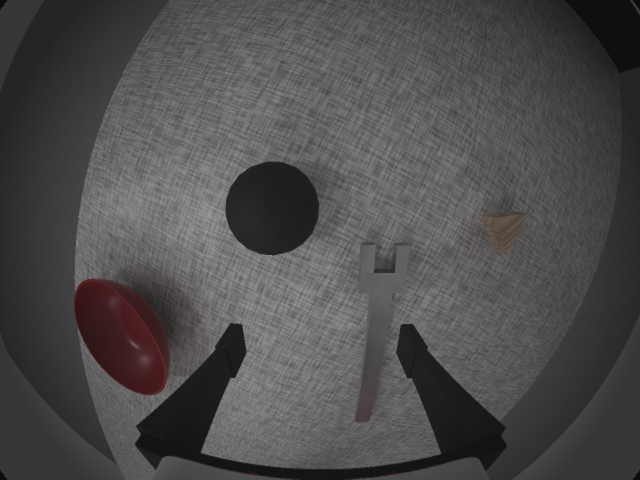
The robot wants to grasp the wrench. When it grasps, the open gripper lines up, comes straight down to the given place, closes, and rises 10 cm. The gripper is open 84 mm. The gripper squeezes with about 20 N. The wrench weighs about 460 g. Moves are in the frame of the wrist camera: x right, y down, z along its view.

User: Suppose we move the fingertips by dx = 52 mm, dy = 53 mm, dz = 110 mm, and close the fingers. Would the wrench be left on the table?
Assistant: No
